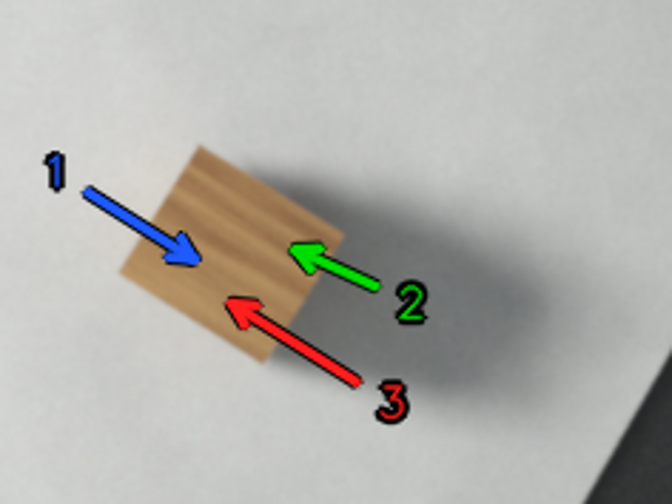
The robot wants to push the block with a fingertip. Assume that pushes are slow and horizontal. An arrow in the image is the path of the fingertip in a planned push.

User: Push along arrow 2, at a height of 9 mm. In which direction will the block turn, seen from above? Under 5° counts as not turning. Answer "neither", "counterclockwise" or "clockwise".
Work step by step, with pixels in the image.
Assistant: The push goes from (375, 286) to (295, 249).
In the image, it goes mostly left.
The center of mass is at (232, 257).
The push's line passes above the center of mass.
Pushing left, above the center of mass, turns it counterclockwise.
Answer: counterclockwise
